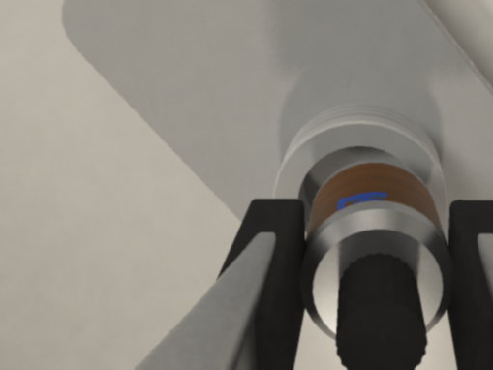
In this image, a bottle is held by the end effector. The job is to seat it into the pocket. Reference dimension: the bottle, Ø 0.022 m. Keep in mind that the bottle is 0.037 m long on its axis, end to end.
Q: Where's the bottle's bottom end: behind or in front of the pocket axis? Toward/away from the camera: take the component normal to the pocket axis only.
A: In front
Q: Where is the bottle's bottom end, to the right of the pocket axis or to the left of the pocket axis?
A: Right
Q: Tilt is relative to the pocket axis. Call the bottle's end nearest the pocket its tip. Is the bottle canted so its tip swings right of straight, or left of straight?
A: Left
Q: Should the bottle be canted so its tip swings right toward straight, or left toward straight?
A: Right
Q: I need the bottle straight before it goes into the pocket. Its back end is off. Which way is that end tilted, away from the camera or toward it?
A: Toward the camera.
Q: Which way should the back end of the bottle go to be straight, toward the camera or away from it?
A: Away from the camera, by 2.7°.
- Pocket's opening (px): (360, 205)
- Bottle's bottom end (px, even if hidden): (373, 214)
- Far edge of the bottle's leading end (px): (371, 260)
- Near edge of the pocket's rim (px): (362, 146)
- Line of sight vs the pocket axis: 25.9°
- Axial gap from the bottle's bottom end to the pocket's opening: 6.8 mm
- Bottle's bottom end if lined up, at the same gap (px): (359, 221)
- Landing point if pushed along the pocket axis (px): (373, 198)
